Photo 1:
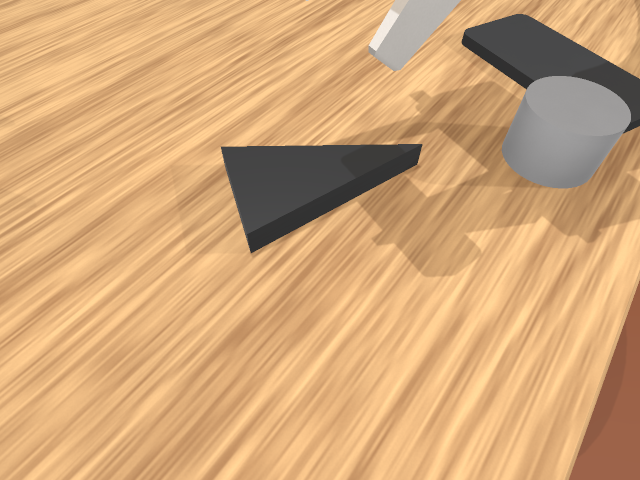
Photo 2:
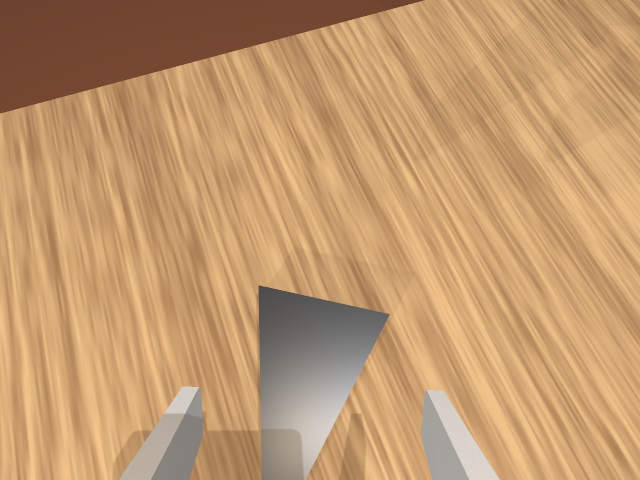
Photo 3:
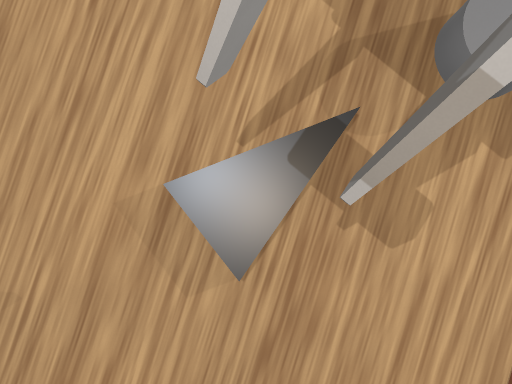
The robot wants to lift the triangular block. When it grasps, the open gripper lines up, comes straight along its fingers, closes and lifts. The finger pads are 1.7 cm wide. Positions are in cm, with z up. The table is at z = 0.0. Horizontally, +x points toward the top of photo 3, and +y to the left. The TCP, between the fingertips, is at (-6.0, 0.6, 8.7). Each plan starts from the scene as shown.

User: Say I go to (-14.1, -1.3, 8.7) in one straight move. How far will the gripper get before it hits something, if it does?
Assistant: All the way

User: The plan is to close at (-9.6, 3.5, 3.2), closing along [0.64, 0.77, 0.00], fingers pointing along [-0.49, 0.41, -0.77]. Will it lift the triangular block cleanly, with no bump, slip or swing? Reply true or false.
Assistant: false

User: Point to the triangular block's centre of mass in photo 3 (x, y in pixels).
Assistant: (254, 190)

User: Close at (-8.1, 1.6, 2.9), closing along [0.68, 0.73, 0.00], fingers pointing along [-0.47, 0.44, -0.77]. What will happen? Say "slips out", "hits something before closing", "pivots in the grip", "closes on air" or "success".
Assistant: closes on air

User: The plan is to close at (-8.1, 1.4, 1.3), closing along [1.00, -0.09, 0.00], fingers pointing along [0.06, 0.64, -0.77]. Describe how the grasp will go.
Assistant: A finger hits the triangular block on the way in.

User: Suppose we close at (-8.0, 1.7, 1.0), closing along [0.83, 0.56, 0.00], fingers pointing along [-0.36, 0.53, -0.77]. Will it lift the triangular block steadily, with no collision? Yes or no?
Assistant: Yes

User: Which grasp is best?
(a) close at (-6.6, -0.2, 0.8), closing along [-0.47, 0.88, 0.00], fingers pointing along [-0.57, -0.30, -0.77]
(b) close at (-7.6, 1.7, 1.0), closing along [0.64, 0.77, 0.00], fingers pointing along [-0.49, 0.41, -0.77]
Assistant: (b)
